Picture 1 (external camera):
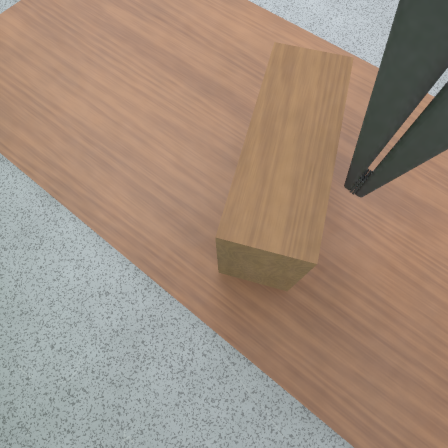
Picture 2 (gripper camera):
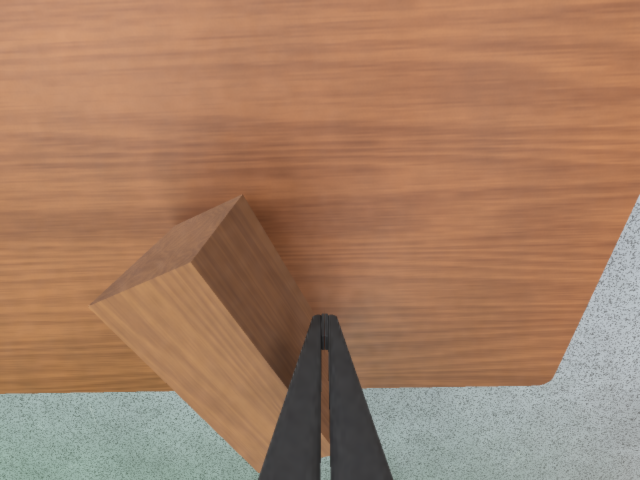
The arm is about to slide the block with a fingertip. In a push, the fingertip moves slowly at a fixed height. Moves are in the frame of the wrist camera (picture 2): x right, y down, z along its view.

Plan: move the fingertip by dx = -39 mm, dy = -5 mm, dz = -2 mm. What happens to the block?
It slides, and turns counterclockwise by about 20° (seen from above).

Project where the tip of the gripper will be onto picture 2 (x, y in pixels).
(242, 310)

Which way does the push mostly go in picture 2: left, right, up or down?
left

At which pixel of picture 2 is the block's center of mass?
(250, 332)

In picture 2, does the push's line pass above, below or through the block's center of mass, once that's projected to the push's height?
Above it
